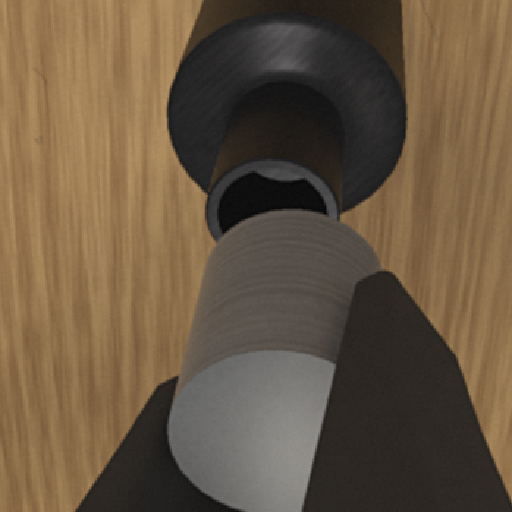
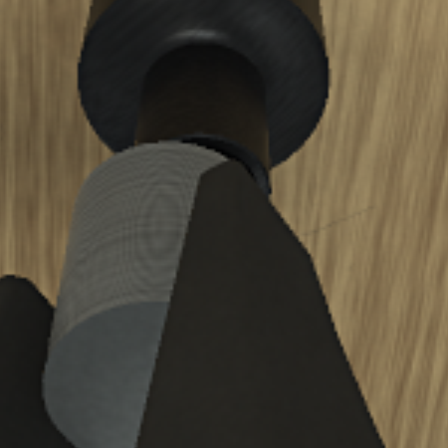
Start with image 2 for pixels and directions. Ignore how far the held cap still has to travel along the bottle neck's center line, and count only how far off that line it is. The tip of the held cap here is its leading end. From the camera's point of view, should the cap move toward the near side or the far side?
Toward the far side.
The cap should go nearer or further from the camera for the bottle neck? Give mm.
Further, 3 mm.
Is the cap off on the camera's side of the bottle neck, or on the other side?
the camera's side
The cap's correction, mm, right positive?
3 mm
